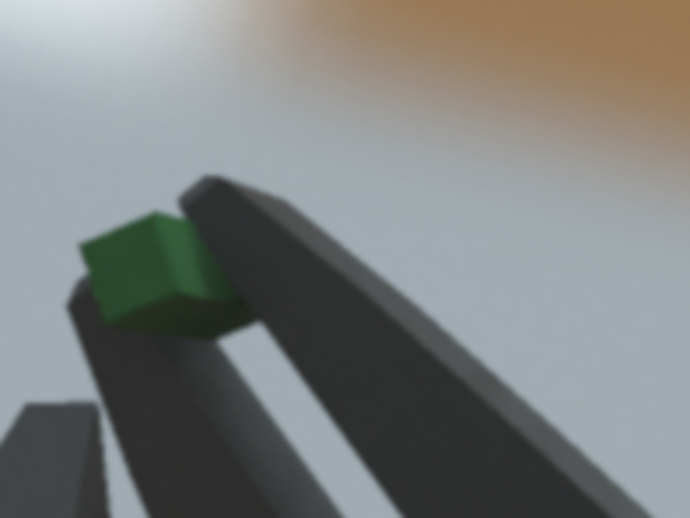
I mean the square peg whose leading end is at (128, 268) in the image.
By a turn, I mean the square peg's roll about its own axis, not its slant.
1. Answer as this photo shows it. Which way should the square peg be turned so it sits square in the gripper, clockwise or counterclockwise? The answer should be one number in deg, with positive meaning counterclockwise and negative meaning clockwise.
17
